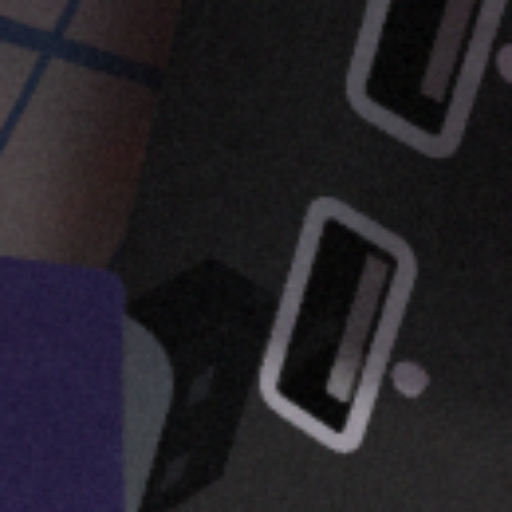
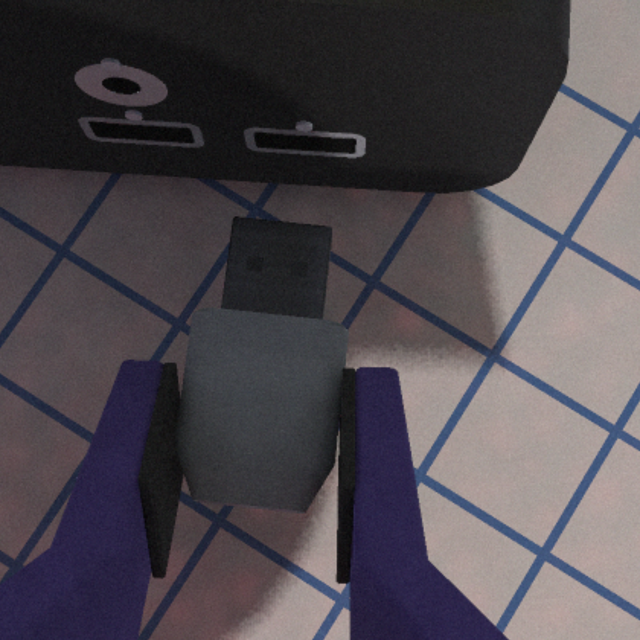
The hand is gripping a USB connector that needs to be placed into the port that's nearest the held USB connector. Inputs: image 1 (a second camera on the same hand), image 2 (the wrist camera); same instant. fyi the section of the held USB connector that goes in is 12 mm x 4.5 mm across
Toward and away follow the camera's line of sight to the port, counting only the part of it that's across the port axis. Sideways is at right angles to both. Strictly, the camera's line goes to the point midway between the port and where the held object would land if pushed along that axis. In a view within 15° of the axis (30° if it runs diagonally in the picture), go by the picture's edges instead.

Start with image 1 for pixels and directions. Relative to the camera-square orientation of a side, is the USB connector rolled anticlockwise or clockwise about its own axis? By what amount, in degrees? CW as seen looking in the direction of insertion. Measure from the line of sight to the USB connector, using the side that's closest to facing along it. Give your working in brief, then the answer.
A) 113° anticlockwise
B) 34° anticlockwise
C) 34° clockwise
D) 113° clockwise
Across its tip, its midline runs from x=184, y=346 to x=252, y=389
Square to the camera, that would run from x=196, y=331 to x=240, y=405
So it's rolled about 34° anticlockwise
=> B
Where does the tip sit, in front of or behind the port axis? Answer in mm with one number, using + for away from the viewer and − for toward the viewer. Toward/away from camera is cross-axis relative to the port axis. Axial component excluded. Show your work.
Image 1: tip at x=218, y=368, port at x=335, y=327
Image 2: tip at x=283, y=226, port at x=305, y=142
Let g be the gap along the axis, d the offset away from image 1's camera, and s the offset downward in image 1
s ≈ -1.4 mm
In image 1 it looks 6.3 mm out along the axis: 0.68 g + 0.74 d + 0.01 s = 6.3
In image 2 it looks -1.9 mm across the axis (right is positive): 0.86 d + 0.5 s = -1.9
Solving: g = 10.8 mm, d = -1.4 mm
=> -1.4
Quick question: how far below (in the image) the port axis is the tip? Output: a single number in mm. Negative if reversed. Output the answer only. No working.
-1.4
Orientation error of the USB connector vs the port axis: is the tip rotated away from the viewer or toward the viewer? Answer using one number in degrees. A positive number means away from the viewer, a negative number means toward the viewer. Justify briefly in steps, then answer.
Tip at x=218, y=368
10 mm back along its center line: x=100, y=438
If it were straight, that would be at x=95, y=442
The difference has a component of 6.1 px toward the viewer
At about 13.44 px/mm, that's 6.1 / 13.44 = 0.5 mm
Its rear end leans asin(0.5 / 10) = 3° that way, so its tip points away from the viewer
=> 3
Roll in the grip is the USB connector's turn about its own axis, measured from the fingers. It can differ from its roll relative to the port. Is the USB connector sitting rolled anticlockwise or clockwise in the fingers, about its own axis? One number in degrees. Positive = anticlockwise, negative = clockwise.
0
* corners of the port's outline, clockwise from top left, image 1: x=327, y=213, x=400, y=258, x=343, y=436, x=274, y=391
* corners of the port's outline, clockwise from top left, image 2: x=253, y=131, x=356, y=137, x=355, y=153, x=255, y=147
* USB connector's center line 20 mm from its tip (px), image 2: x=263, y=388
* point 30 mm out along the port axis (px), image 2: x=287, y=383
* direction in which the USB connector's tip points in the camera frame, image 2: [0.11, -0.98, 0.18]
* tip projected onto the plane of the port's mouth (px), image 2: x=289, y=143
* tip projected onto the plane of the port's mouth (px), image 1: x=337, y=295
